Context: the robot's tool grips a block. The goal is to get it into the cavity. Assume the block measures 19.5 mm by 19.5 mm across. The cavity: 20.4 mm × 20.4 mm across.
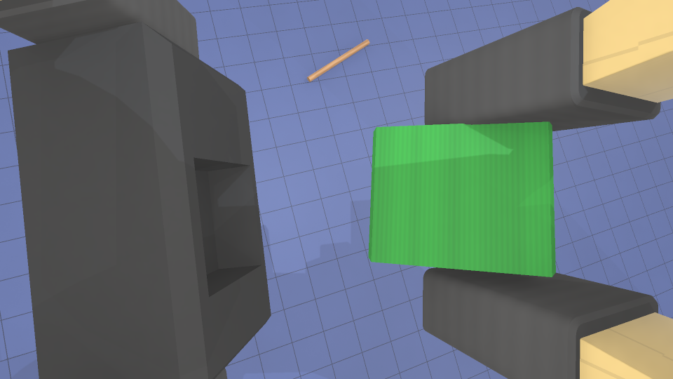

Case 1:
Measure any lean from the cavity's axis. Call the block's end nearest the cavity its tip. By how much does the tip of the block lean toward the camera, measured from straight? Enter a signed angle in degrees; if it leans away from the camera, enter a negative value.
-9.6°
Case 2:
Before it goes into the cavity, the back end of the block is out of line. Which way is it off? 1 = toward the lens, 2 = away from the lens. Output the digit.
1
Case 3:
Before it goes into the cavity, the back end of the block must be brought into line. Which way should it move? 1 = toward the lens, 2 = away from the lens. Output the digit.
2
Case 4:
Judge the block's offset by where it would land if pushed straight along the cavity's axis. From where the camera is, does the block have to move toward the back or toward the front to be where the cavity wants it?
front
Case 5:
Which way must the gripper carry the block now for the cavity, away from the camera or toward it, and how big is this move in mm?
Toward the camera, 2.6 mm.
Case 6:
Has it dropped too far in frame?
No
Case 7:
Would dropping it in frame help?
Yes
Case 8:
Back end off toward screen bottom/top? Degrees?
Toward screen bottom, 8.0°
